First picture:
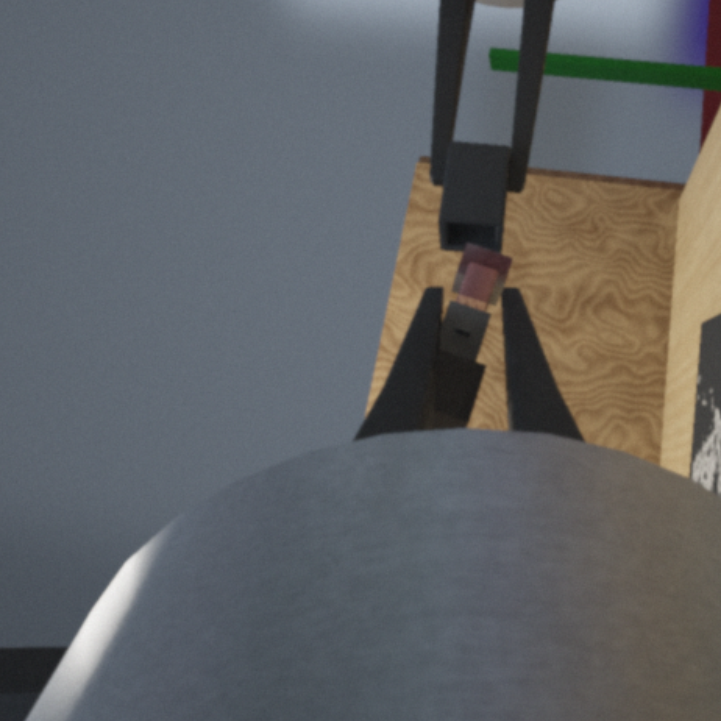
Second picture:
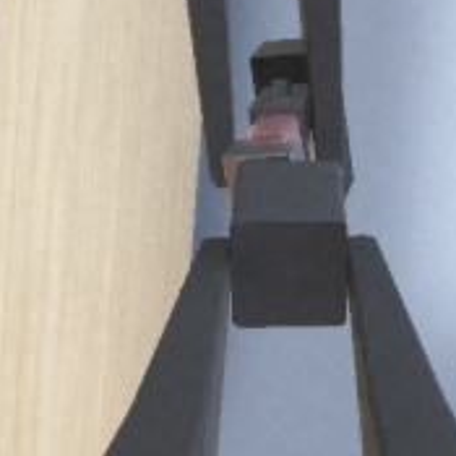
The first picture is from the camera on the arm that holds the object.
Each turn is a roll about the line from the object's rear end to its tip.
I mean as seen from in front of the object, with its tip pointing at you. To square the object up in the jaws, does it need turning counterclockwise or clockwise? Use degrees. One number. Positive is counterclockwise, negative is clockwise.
-7
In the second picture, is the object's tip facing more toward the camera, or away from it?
Toward
